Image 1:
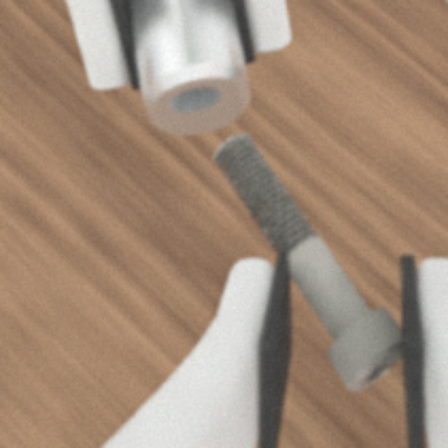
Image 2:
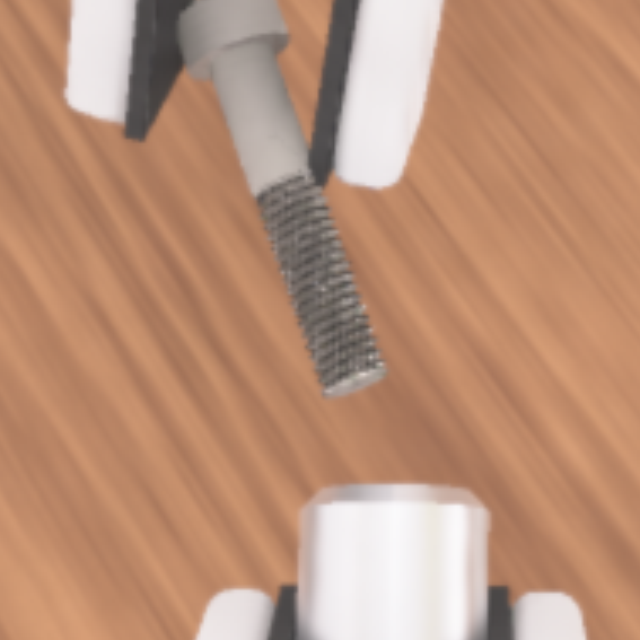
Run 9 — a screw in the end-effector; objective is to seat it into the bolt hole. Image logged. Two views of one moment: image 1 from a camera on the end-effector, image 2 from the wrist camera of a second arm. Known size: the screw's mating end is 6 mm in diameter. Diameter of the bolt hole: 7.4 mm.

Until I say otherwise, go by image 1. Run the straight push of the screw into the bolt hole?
Not yet. Swing the screw's rear end 22° left, pivoting on its leading end. Move the screw 4 mm left. Then push it straight in.
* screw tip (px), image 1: (230, 146)
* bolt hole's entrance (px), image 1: (195, 99)
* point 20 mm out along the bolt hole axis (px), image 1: (220, 237)
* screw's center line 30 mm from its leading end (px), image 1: (357, 333)
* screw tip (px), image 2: (356, 385)
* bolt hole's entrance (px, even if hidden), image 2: (398, 491)
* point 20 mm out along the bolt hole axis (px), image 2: (403, 242)
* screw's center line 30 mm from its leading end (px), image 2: (239, 55)
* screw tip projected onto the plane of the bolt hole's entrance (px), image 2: (353, 490)
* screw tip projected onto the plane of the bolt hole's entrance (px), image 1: (220, 92)
